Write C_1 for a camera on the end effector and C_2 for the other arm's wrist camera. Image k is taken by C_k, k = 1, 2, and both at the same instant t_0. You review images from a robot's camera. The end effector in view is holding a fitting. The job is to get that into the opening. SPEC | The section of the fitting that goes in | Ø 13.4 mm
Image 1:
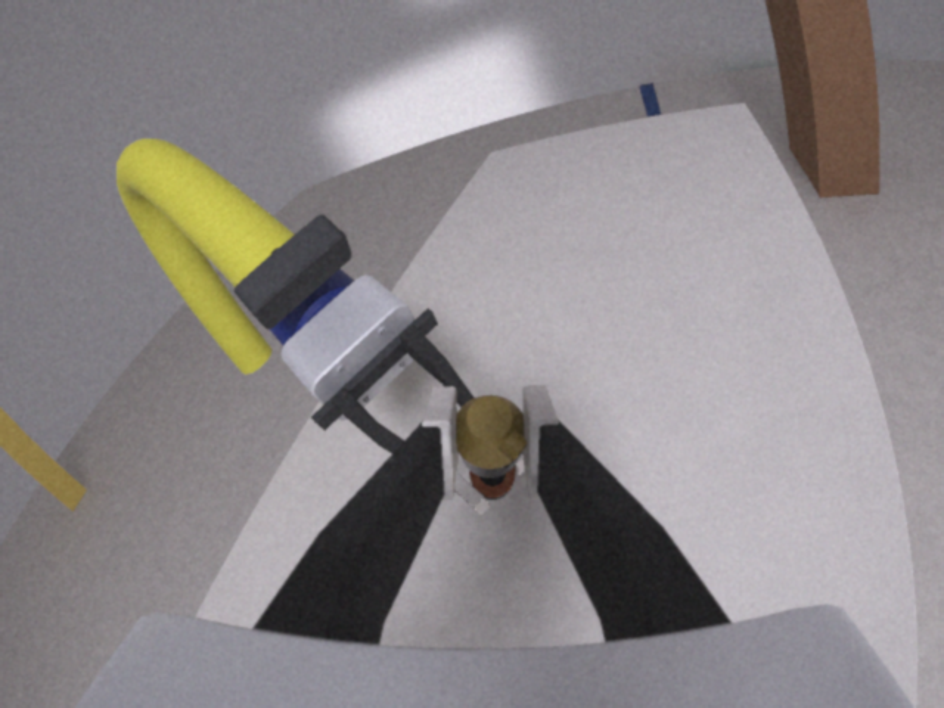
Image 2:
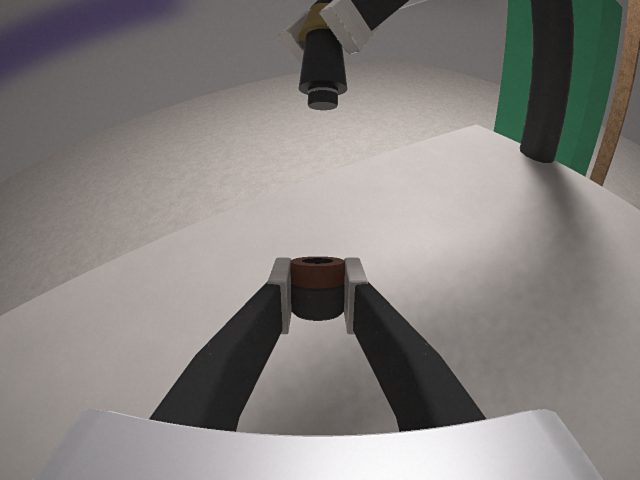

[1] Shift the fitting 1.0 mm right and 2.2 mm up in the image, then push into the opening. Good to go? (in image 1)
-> Yes. It's already straight, so go ahead.
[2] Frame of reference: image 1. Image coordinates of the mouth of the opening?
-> (492,473)
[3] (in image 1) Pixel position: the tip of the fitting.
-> (490,451)
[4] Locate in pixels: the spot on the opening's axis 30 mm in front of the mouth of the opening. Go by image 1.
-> (492,463)
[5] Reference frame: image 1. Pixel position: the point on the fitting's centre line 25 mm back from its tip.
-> (489,438)
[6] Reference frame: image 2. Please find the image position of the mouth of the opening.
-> (317,260)
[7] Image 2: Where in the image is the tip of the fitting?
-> (322,106)
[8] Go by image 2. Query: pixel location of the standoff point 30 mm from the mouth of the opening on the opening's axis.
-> (317,191)
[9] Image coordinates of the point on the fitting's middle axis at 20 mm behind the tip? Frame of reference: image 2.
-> (323,66)
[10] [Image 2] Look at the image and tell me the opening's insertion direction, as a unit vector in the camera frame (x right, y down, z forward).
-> [0.00, 0.99, 0.12]
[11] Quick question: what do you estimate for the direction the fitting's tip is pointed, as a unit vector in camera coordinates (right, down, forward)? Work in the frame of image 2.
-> [-0.01, 0.99, 0.11]
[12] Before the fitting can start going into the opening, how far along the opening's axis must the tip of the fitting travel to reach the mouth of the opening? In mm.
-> 68.4 mm
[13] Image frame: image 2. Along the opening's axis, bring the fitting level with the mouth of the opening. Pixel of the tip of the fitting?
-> (322,260)
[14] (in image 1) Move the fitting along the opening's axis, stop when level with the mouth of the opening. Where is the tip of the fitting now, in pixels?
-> (490,477)
